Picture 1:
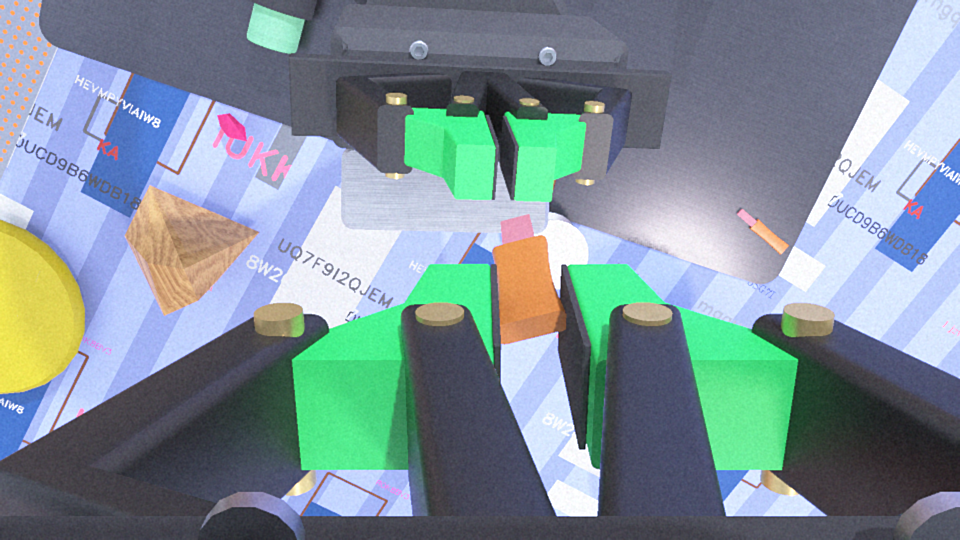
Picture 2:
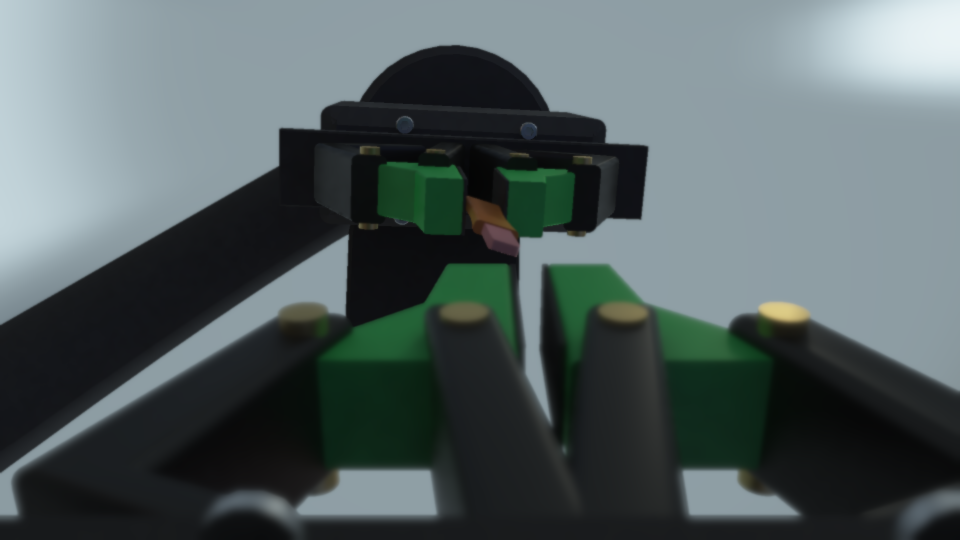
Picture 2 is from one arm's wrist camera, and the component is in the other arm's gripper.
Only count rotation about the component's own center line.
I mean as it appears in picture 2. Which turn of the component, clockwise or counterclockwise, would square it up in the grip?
Counterclockwise

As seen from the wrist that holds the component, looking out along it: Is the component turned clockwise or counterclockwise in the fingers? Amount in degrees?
Counterclockwise, 15°

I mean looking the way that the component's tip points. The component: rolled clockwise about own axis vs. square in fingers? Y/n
No

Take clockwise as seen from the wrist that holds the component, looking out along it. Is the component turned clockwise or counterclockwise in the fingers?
Counterclockwise
